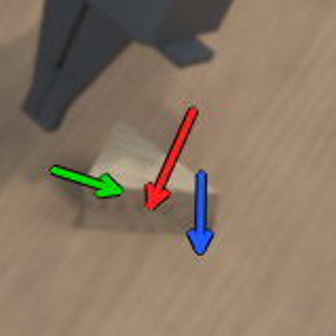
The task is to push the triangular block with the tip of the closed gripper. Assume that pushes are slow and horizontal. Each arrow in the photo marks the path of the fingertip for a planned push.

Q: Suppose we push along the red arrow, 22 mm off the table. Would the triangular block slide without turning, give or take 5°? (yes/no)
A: no
